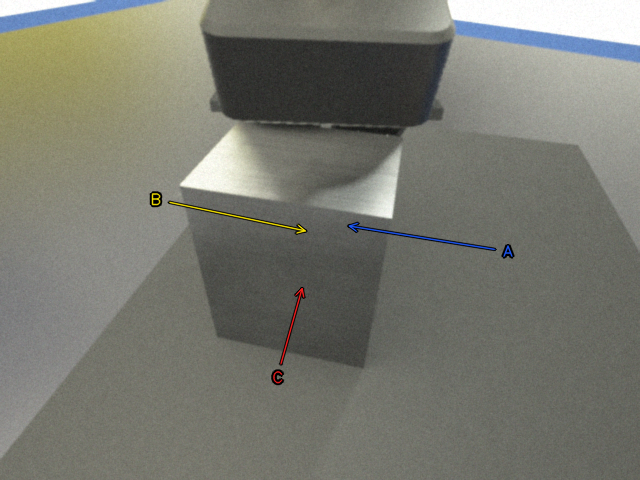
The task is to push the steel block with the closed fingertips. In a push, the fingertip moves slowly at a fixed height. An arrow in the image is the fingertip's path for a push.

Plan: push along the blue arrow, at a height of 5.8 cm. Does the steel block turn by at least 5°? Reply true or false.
false
